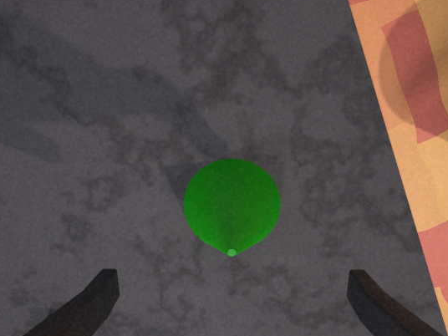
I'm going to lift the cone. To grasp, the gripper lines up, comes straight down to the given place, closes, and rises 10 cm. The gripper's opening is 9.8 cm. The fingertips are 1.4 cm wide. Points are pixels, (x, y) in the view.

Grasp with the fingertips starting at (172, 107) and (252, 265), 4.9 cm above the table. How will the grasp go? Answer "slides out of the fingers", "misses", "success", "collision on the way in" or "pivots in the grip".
success
